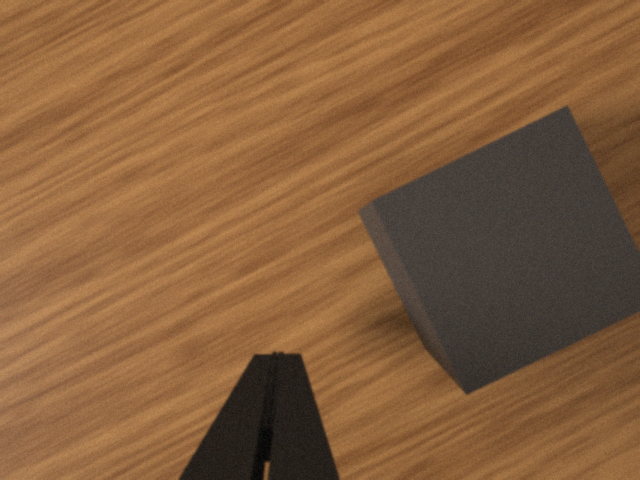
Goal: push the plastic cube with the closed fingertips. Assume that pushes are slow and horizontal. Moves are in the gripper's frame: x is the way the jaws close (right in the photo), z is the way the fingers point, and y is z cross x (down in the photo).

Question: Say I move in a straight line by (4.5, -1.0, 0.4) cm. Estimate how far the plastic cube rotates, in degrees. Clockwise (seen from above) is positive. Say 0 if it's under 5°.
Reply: -25

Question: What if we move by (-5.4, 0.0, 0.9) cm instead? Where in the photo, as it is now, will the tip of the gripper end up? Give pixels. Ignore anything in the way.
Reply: (74, 347)
